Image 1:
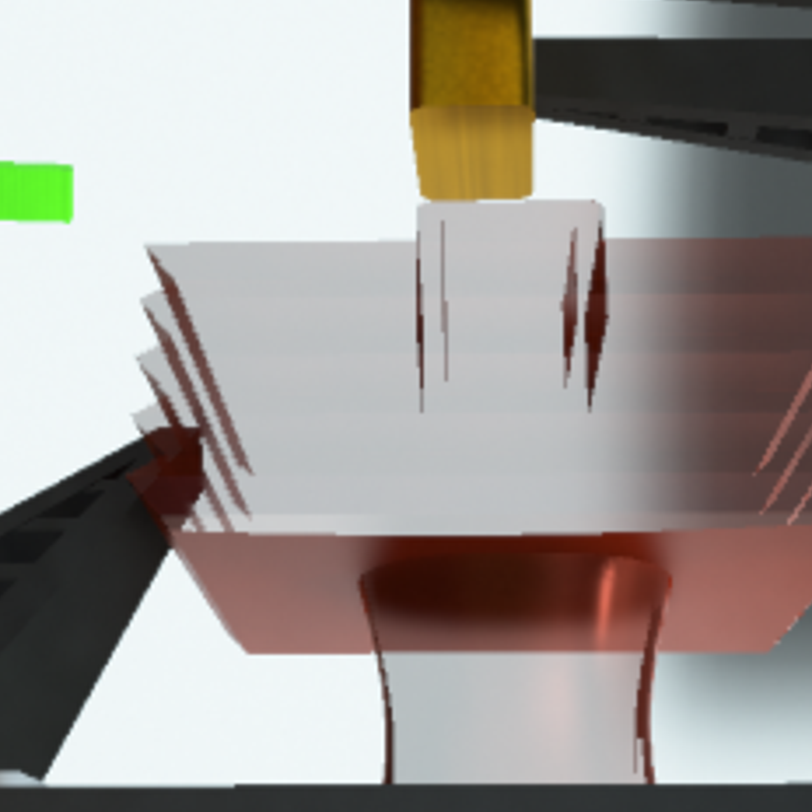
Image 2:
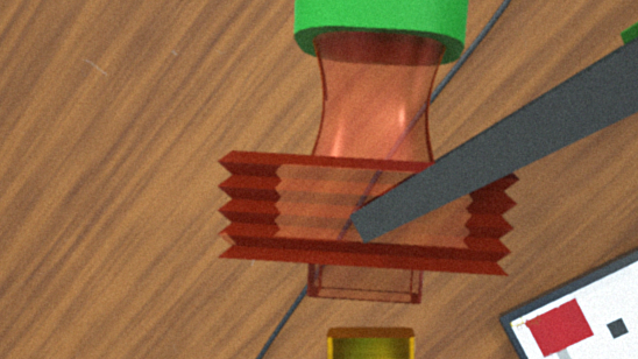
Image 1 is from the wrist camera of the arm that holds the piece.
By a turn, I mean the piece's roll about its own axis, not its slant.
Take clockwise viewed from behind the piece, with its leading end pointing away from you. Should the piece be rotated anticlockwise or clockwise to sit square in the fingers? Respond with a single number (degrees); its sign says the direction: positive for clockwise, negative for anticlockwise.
-2
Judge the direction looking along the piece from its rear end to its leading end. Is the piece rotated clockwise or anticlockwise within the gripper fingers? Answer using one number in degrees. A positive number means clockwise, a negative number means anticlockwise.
2
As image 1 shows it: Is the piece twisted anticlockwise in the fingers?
No
